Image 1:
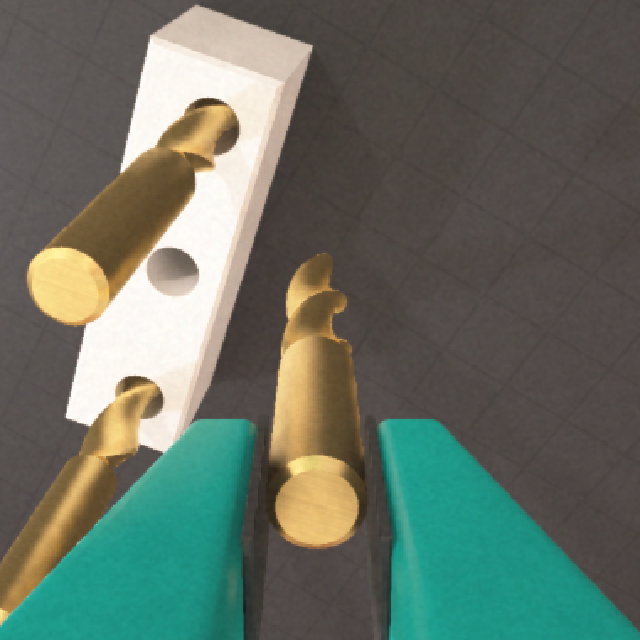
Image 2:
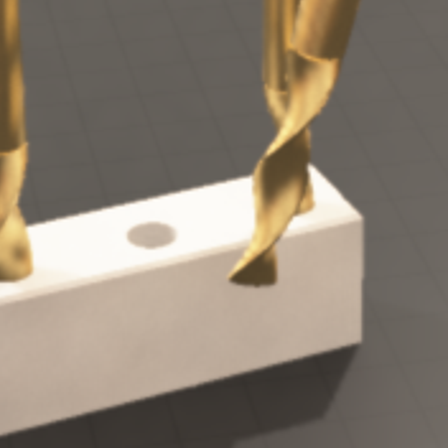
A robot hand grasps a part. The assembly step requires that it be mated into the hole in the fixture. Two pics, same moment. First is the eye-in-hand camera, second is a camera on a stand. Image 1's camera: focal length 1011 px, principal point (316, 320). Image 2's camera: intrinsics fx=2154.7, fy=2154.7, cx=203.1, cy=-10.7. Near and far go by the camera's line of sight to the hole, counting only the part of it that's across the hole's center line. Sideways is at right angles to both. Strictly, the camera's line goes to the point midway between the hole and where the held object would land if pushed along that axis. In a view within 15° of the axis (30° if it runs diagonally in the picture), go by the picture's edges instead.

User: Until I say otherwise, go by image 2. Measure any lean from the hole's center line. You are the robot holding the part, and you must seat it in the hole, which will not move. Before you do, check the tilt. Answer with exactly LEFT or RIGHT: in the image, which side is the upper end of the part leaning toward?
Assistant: RIGHT

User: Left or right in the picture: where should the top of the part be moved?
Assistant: Left

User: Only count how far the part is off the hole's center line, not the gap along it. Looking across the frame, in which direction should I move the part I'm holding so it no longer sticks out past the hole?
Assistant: To the left.

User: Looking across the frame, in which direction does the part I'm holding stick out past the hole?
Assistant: To the right.

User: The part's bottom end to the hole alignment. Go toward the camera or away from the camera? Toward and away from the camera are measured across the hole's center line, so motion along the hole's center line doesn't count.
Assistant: Away

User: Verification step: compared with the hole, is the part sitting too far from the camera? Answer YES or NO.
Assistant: NO
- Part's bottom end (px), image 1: (316, 278)
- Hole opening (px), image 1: (172, 272)
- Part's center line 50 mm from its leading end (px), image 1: (316, 354)
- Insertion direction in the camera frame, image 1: [0.16, -0.45, 0.88]
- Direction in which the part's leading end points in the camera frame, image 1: [0.00, -0.29, 0.96]
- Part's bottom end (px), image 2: (252, 280)
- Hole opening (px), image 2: (152, 235)
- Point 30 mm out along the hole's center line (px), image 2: (148, 119)
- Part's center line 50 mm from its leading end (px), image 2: (308, 81)
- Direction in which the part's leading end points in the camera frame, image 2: [-0.22, 0.88, 0.41]
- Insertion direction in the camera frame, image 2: [0.02, 0.91, 0.42]
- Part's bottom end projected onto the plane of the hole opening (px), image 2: (252, 289)
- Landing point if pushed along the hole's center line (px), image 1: (318, 273)

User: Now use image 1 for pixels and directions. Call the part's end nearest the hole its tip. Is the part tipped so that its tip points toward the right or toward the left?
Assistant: Its tip points toward the left.

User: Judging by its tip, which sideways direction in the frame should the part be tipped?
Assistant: Right
